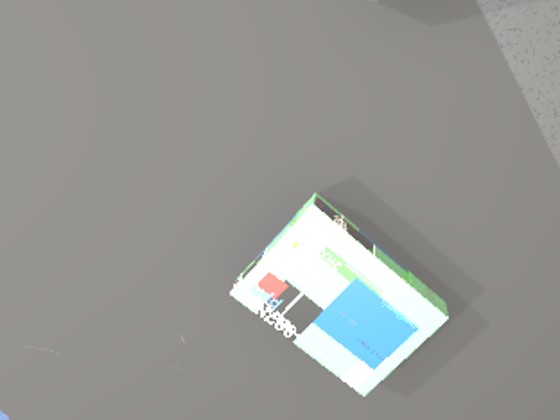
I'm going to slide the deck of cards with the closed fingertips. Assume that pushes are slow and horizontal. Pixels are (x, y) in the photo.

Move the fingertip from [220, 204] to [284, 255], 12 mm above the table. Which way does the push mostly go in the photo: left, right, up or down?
right

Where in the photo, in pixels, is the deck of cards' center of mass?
[340, 298]

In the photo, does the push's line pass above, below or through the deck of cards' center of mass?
Through it

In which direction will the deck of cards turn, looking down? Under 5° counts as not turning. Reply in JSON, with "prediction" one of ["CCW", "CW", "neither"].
{"prediction": "neither"}
